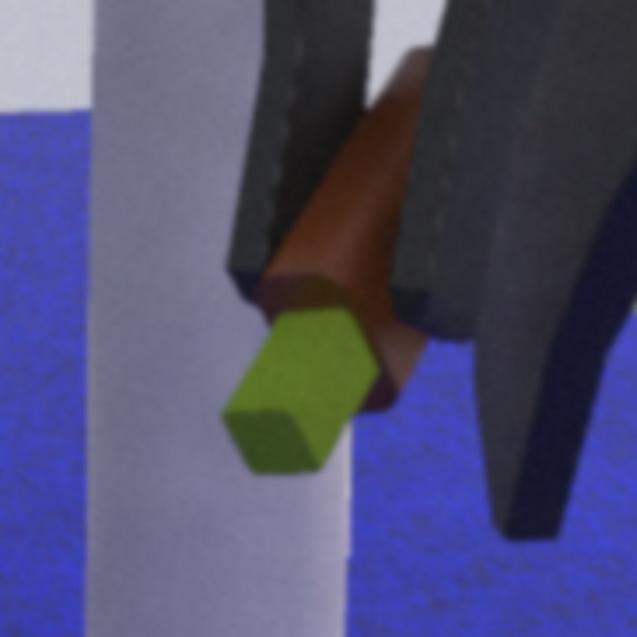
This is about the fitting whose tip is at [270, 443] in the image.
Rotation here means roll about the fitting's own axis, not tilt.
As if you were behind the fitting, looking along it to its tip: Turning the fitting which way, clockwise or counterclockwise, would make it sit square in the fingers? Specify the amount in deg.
Counterclockwise, 14°
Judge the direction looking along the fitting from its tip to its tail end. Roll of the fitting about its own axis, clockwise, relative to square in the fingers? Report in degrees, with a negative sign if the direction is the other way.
-14
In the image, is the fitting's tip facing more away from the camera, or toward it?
Toward
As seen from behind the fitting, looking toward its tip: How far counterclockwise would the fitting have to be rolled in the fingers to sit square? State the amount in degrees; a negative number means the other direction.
14
